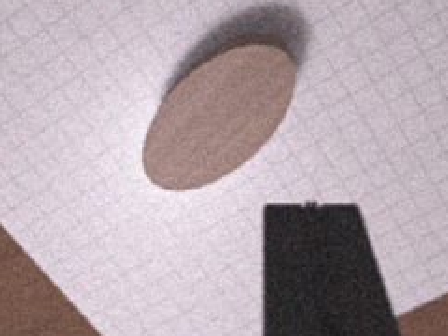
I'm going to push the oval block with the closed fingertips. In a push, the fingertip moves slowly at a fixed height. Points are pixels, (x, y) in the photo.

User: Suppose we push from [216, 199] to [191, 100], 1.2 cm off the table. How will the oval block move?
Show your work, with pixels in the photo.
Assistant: In the photo, it goes mostly up.
The center of mass is at [218, 112].
The push's line passes left of the center of mass.
Pushing up, left of the center of mass, turns it clockwise.
Answer: It slides, and turns clockwise by about 35° (seen from above).
